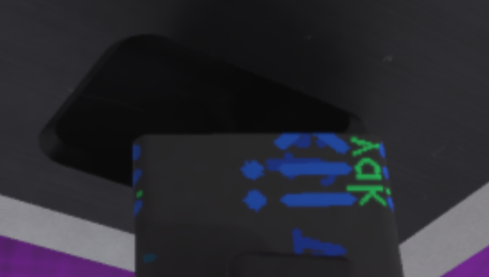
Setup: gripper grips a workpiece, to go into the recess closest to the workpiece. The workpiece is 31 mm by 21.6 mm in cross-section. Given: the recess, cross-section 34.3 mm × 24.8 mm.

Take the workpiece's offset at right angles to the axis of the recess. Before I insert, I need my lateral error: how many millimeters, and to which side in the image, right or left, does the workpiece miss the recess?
6.1 mm, right
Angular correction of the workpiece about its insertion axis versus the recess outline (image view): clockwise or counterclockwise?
clockwise
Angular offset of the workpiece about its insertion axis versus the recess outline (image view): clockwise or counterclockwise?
counterclockwise
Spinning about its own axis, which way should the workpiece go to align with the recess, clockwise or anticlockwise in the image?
It should go clockwise.
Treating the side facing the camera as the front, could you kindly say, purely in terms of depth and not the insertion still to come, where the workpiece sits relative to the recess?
Behind it
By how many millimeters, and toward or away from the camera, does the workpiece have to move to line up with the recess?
1.2 mm toward the camera.
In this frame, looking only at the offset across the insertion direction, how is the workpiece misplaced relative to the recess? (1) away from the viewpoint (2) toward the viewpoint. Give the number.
1
